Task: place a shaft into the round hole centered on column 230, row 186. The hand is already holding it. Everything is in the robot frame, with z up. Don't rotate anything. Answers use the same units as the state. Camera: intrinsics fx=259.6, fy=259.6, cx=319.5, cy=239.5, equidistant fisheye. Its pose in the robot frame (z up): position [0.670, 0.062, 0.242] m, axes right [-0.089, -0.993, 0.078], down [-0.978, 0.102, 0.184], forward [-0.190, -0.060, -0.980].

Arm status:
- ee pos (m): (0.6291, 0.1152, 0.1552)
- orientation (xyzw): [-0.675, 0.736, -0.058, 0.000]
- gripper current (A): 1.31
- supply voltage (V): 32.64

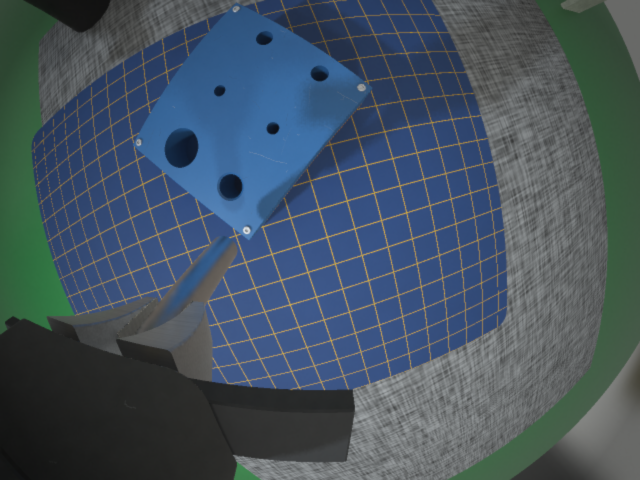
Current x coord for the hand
0.6291
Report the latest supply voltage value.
32.64 V
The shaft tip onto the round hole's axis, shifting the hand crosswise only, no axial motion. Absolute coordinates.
(0.6635, 0.1160, 0.1582)
